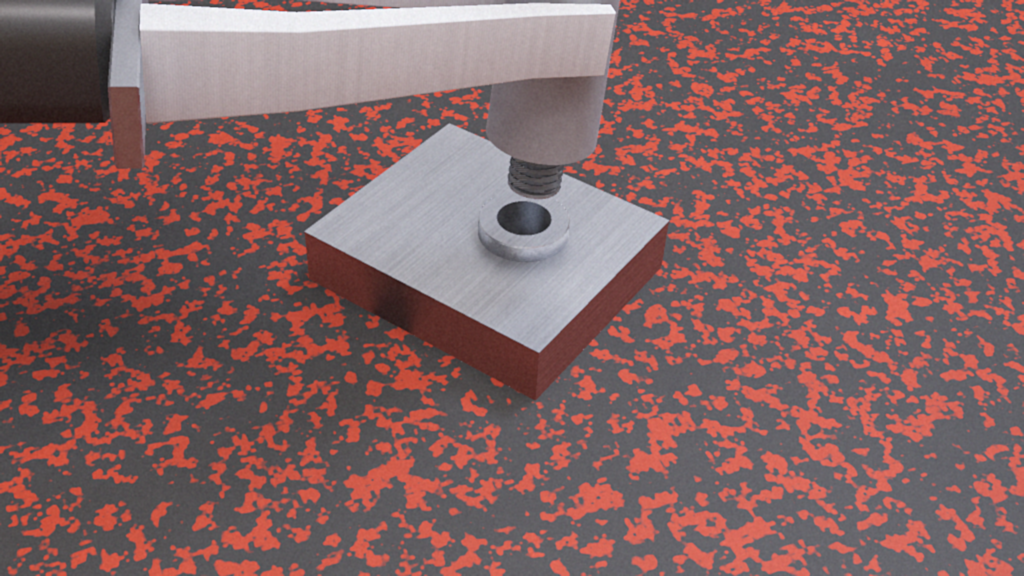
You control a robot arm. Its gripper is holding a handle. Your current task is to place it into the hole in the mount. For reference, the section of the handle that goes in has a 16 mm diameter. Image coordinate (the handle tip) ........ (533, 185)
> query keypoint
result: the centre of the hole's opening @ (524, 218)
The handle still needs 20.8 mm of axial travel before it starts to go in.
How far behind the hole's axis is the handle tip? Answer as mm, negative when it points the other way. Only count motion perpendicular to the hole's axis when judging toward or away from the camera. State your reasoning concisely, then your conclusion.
Tip at (533, 185), hole at (524, 218)
Gap along the axis ≈ 20.8 mm
Pushed straight in, it lands at (530, 240)
Its miss has a component of 22.2 px toward the viewer
Scale that way ≈ 2.07 px/mm
Offset = 22.2 / 2.07 = 10.7 mm
=> -10.7
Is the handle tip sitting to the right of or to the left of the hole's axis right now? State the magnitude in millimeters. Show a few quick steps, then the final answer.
Tip at (533, 185), hole at (524, 218)
Gap along the axis ≈ 20.8 mm
Pushed straight in, it lands at (530, 240)
Its miss has a component of 7.2 px to the right
Scale that way ≈ 3.27 px/mm
Offset = 7.2 / 3.27 = 2.2 mm
=> Right, 2.2 mm
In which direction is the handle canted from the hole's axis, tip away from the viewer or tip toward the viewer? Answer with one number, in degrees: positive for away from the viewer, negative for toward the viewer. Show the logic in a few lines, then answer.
If it were straight, the handle would be seen about 53° from end-on
It's seen about 59° from end-on
Its upper end leans 59 - 53 = 6° away from the viewer, so its tip points toward the viewer
=> -6
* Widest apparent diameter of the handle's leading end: 49 px
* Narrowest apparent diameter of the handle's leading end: 26 px
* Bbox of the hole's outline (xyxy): [496, 200, 551, 235]
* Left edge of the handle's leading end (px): (508, 182)
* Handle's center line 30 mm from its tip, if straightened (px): (539, 98)
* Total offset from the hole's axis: 10.9 mm
